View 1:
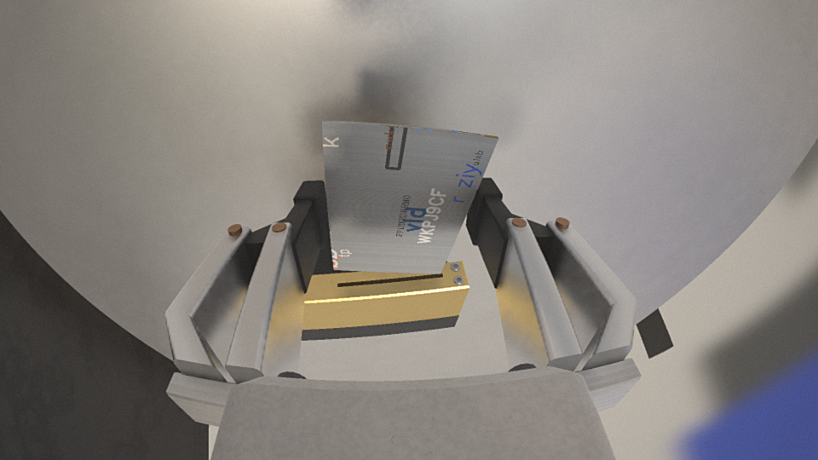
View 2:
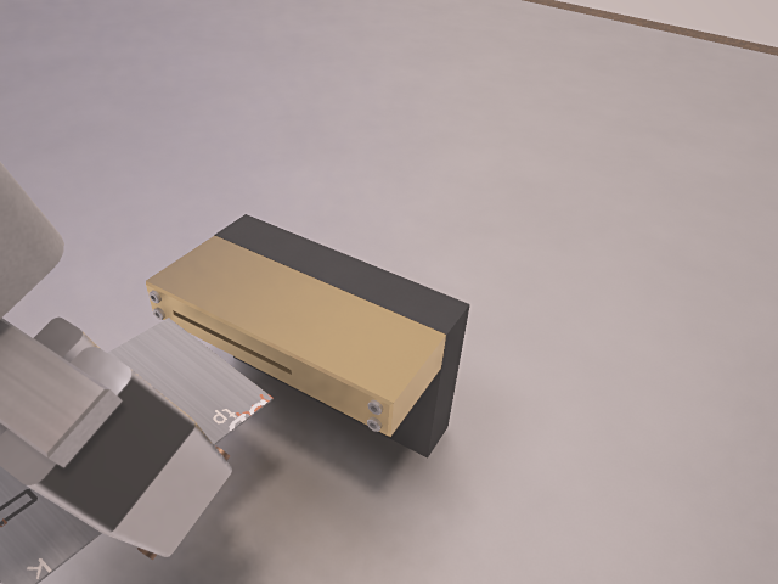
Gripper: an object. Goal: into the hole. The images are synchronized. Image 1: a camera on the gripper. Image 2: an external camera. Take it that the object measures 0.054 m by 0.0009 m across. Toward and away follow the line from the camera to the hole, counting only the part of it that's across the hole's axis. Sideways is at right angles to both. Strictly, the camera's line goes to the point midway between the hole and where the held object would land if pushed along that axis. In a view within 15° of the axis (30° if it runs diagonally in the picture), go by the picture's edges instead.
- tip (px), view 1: (387, 271)
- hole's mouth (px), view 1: (390, 280)
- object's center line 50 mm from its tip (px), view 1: (399, 206)
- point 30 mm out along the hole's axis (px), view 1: (388, 247)
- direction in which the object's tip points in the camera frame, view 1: [-0.14, 0.60, 0.79]
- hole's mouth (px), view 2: (229, 341)
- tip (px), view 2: (218, 356)
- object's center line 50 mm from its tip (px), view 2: (86, 444)
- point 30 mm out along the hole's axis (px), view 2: (166, 394)
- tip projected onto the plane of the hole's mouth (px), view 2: (232, 344)
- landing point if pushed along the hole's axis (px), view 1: (388, 278)
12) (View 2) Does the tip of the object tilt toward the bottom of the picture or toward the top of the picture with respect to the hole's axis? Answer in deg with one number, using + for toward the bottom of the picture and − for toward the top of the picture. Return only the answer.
7
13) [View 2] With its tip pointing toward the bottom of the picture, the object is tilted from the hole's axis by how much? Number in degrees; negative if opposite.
7
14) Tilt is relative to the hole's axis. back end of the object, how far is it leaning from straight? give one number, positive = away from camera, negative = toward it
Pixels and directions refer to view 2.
+2°
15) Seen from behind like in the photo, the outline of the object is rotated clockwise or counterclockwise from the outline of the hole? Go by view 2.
clockwise
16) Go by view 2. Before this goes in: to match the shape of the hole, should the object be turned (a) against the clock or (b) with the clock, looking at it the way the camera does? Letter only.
a
